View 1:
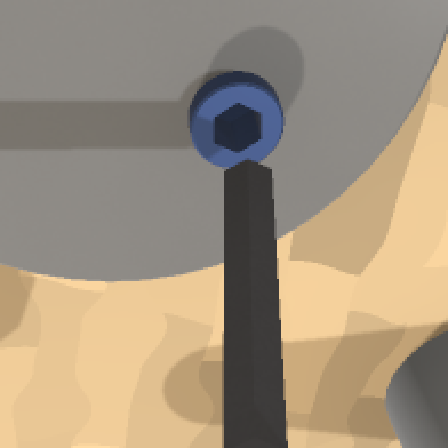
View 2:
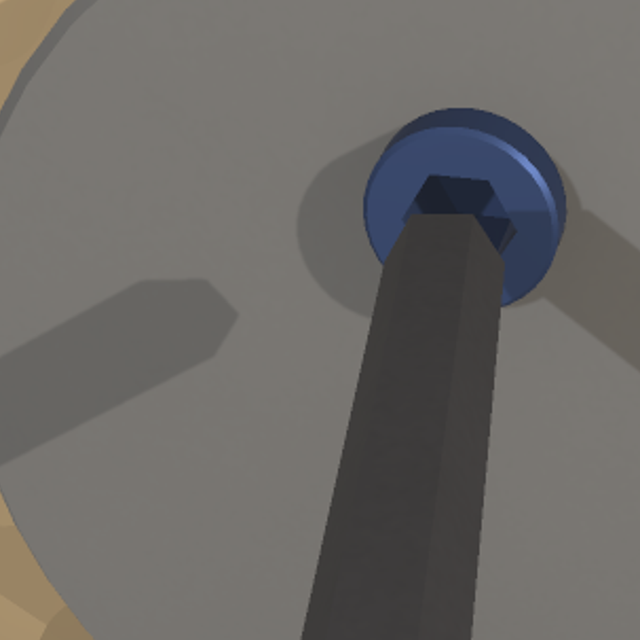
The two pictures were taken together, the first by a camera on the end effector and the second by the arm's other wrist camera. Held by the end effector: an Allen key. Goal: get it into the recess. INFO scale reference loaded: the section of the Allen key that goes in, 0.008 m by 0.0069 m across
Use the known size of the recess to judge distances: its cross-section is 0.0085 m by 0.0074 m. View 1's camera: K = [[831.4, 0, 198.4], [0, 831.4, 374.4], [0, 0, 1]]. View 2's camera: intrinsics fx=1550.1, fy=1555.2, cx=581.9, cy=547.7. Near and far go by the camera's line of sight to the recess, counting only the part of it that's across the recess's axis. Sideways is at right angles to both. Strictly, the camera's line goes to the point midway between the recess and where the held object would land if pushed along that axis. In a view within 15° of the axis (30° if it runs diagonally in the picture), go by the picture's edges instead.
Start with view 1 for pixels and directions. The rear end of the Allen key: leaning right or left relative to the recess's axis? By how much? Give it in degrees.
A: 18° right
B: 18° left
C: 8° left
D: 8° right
C
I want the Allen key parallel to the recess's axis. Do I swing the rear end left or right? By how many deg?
right, 8°
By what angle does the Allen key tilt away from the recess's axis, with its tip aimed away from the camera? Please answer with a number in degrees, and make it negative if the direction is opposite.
-2
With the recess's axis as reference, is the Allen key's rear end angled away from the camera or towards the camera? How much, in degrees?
away, 2°
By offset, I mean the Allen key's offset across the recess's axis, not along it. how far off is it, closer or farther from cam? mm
farther, 2.6 mm
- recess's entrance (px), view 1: [237, 128]
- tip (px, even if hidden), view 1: [248, 179]
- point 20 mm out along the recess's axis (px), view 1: [257, 202]
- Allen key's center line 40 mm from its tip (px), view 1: [253, 391]
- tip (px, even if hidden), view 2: [445, 259]
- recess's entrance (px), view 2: [459, 225]
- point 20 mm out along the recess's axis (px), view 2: [391, 365]
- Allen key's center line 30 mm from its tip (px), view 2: [402, 533]
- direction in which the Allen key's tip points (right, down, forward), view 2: [0.00, -0.61, 0.79]
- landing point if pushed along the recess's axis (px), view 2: [475, 196]
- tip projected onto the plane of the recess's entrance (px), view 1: [239, 144]
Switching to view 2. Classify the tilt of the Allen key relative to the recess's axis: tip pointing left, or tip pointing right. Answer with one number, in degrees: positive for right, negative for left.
-8
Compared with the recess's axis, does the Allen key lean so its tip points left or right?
left
